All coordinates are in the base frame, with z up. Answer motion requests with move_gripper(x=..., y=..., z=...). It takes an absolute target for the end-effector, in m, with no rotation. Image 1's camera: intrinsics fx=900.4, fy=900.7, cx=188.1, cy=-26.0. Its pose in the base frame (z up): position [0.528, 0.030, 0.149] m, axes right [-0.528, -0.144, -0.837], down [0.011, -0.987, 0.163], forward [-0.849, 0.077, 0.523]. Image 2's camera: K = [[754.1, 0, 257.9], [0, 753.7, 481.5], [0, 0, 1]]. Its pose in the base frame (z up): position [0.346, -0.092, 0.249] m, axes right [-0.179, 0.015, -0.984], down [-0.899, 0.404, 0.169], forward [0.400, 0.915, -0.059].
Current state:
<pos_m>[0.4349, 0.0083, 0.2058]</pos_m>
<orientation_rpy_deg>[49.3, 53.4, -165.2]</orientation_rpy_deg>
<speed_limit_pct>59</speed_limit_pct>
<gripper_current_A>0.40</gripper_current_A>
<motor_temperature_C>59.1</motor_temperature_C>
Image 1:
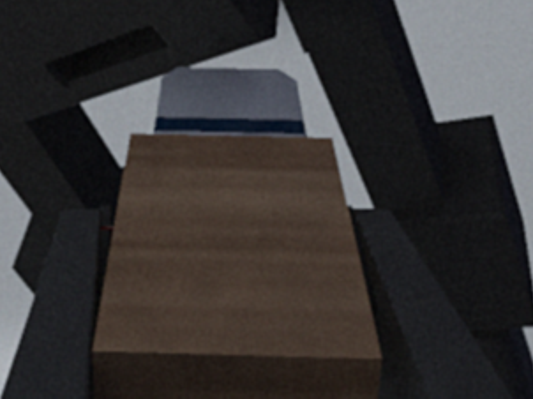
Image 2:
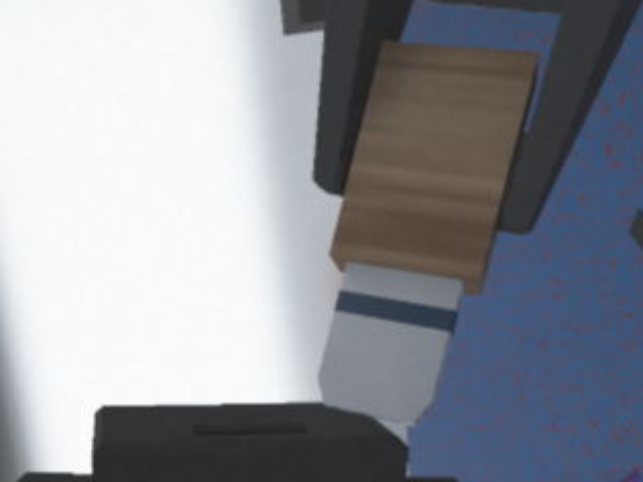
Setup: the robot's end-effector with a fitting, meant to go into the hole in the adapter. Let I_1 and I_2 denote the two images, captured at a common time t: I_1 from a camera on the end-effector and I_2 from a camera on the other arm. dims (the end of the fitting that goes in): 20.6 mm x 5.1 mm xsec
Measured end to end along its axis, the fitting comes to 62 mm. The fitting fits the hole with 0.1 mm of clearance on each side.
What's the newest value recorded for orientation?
[49.3, 53.4, -165.2]

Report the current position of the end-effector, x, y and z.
[0.4349, 0.0083, 0.2058]

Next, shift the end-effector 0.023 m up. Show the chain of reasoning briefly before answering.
Now at [0.4349, 0.0083, 0.2058]
Move by [0.0000, 0.0000, 0.0230]
x: 0.4349 + 0.0000 = 0.4349
y: 0.0083 + 0.0000 = 0.0083
z: 0.2058 + 0.0230 = 0.2288
Final answer: move_gripper(x=0.4349, y=0.0083, z=0.2288)
